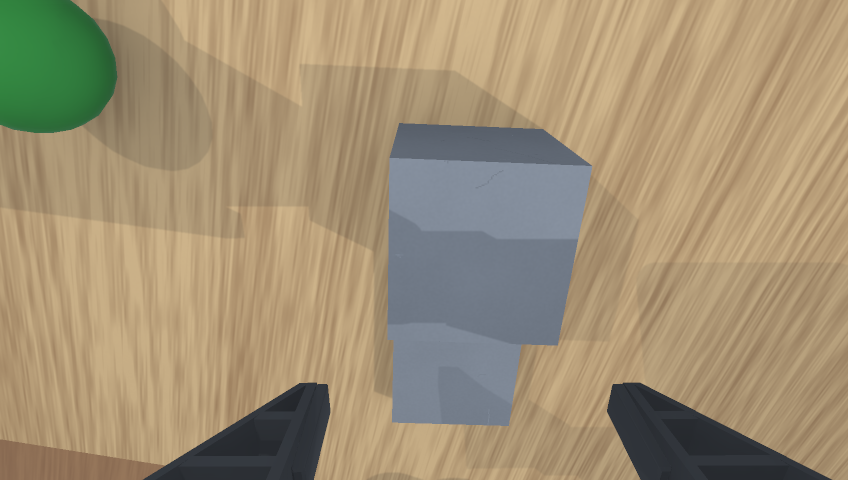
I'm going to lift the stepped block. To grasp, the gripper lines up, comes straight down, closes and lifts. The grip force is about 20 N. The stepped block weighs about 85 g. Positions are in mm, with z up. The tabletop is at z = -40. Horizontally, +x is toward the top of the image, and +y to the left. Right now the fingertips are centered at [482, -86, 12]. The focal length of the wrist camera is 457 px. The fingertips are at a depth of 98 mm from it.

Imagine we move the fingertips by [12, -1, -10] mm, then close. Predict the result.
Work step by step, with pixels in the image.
Open fingertips: [338, 325] and [605, 325]
Their height above the table: 43 mm
Way in: clear.
Between the pads: nothing. They close 2 mm short of it.
Answer: The fingers miss it, and close on air.
